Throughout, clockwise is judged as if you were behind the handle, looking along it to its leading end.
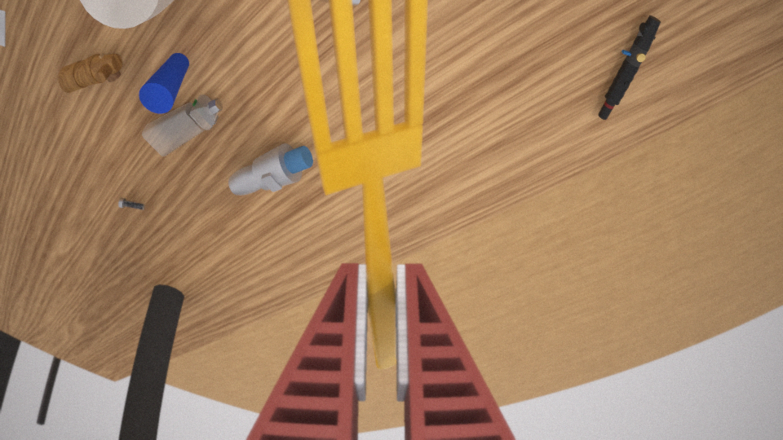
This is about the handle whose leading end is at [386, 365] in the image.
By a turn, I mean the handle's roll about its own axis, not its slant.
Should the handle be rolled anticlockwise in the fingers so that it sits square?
No

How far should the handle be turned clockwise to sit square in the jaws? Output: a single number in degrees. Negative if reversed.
21
